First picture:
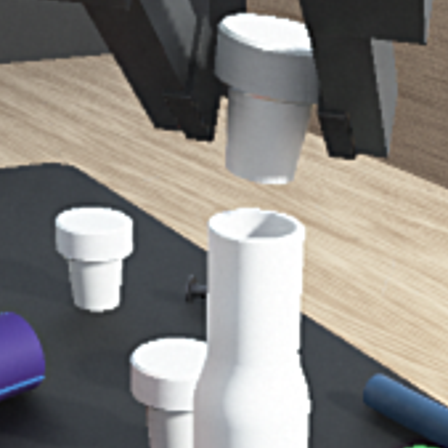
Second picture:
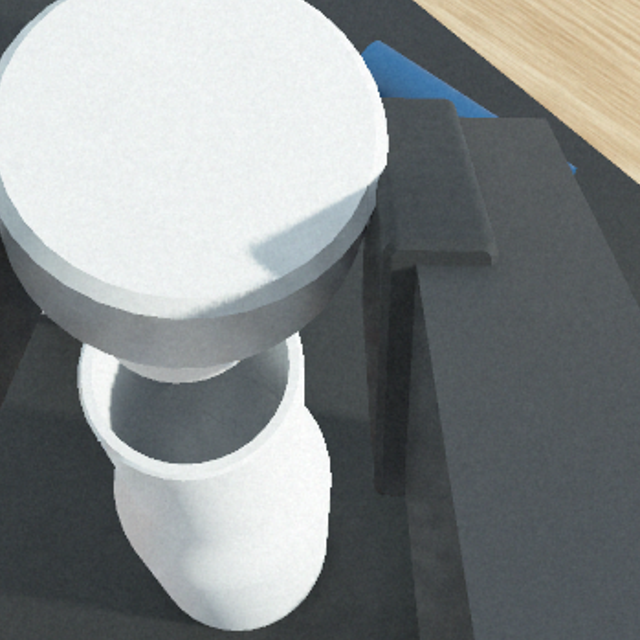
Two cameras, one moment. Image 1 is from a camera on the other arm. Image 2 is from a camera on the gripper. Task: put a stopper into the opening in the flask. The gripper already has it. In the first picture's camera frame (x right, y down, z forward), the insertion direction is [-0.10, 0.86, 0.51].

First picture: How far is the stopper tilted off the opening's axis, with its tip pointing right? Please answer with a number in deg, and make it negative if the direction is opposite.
-7
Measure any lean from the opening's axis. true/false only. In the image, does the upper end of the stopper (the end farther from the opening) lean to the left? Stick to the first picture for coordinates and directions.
false
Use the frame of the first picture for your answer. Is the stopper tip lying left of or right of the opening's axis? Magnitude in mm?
Right, 1 mm
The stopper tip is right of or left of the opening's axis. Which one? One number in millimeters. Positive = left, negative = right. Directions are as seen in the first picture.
-1
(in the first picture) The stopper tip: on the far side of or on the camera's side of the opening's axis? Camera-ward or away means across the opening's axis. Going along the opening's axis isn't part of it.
Far side
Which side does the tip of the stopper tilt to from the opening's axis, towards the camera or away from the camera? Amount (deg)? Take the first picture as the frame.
Away, 2°
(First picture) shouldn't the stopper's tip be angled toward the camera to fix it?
yes
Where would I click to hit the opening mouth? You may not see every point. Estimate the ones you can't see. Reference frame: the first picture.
[255, 224]
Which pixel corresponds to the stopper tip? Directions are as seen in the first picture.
[259, 171]
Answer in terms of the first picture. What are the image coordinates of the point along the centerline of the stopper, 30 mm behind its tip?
[279, 43]
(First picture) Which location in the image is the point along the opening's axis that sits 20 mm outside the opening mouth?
[258, 141]
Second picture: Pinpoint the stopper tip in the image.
[180, 296]
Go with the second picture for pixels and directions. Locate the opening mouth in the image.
[191, 365]
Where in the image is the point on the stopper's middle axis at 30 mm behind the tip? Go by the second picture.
[188, 137]
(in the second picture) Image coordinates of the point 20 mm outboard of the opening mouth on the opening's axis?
[169, 289]
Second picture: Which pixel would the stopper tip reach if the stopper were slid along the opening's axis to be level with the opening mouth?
[193, 342]
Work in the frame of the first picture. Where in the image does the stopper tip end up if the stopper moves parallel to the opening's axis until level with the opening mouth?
[258, 221]
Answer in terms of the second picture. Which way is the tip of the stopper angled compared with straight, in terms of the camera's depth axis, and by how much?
Away from the camera, 3°
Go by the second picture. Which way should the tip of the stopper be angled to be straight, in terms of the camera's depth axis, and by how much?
Toward the camera, 3°
